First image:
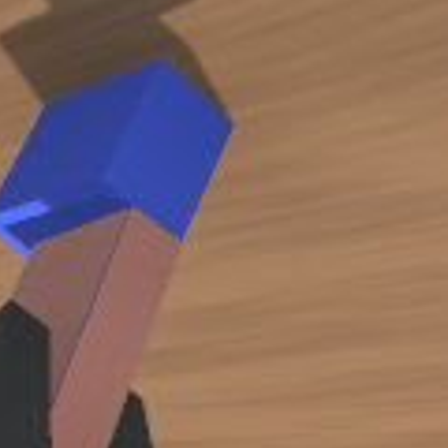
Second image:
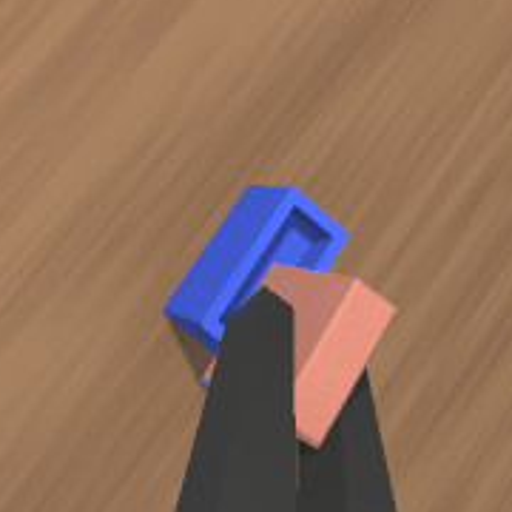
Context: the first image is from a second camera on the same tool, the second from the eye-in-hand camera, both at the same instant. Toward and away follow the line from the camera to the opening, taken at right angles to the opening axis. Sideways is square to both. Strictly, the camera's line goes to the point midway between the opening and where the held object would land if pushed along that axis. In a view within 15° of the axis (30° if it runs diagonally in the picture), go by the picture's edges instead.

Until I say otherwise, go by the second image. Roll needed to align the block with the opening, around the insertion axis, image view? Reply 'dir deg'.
cw 2.2
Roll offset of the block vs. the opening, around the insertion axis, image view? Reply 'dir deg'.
ccw 2.2
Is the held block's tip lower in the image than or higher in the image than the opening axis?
Lower
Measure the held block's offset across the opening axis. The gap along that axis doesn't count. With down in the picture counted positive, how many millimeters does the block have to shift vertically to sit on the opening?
-9 mm
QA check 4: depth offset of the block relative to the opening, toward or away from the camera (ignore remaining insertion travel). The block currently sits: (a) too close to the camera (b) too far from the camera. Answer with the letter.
a
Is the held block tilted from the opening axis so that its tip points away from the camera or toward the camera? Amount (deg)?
Away, 3.6°
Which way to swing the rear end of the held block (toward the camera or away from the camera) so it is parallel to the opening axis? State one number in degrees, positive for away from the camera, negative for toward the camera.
3.6
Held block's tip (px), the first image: (107, 240)
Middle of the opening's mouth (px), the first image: (77, 233)
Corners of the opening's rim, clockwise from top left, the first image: (2, 226), (103, 194), (157, 240), (52, 269)
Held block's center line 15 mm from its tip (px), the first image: (58, 360)
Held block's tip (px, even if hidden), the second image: (255, 333)
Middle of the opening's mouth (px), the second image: (277, 278)
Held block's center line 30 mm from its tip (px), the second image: (332, 360)
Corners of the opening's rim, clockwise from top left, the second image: (295, 204), (334, 237), (258, 354), (217, 320)
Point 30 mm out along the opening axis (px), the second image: (366, 298)
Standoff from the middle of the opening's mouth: 3 mm
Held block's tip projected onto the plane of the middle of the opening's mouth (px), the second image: (246, 331)
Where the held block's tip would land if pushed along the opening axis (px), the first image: (118, 216)
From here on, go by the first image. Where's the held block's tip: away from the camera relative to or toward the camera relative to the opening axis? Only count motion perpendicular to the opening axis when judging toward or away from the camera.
Toward
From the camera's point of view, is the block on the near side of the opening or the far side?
The near side.
